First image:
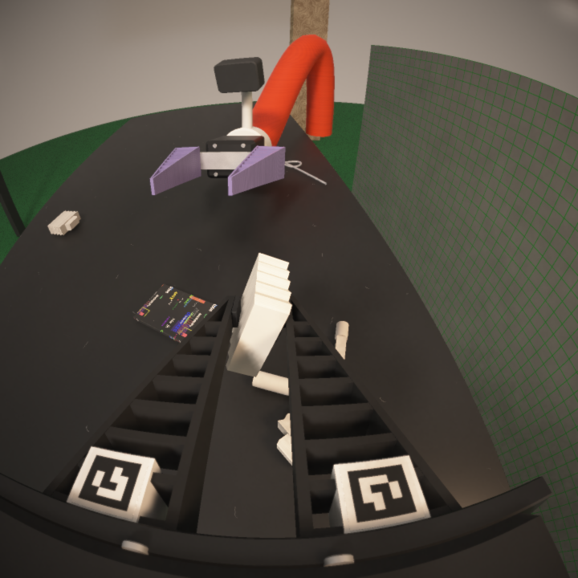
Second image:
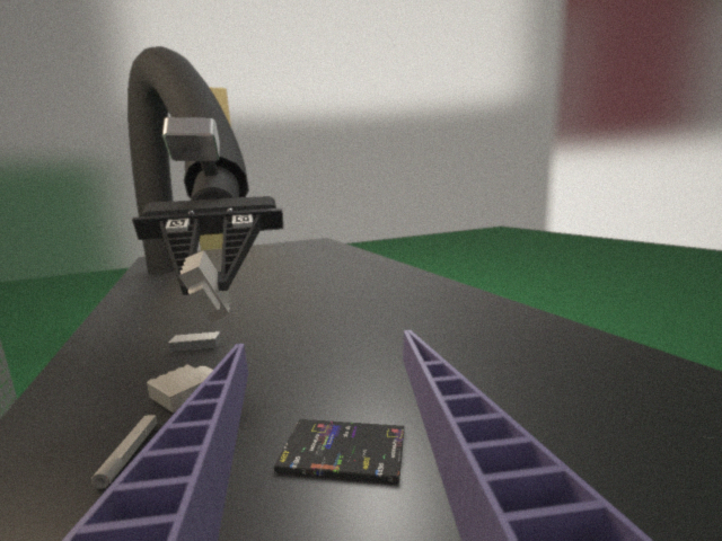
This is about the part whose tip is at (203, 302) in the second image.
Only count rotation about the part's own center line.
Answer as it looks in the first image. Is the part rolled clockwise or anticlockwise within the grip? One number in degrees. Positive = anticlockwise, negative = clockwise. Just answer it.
-21

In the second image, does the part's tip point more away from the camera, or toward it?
Toward

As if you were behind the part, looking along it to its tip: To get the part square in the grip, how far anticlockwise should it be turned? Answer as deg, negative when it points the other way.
+21
